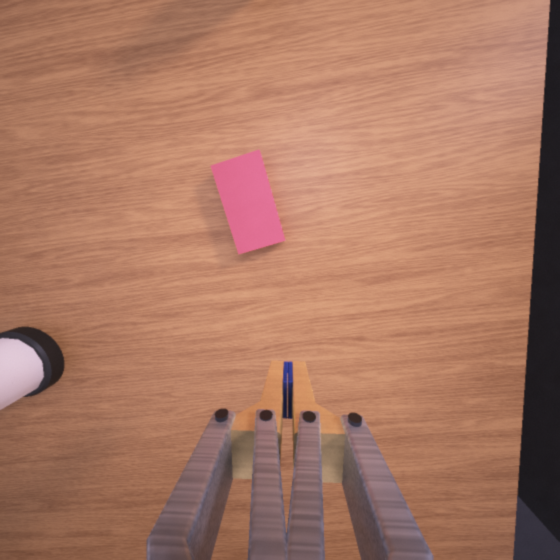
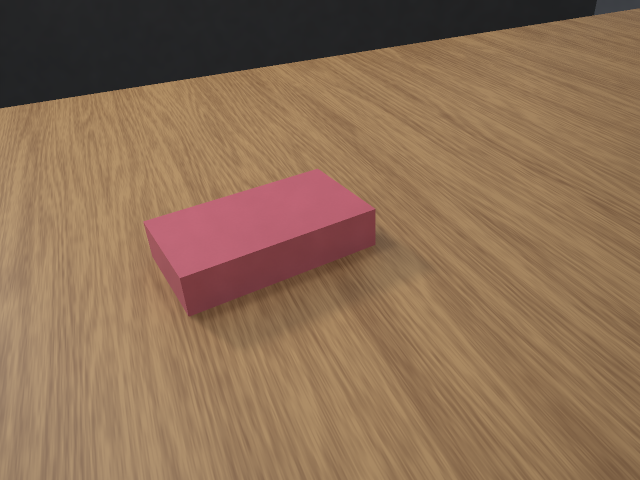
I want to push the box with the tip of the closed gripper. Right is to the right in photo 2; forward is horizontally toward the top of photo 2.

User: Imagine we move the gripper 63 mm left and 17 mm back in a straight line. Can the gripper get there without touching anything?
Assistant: Yes.
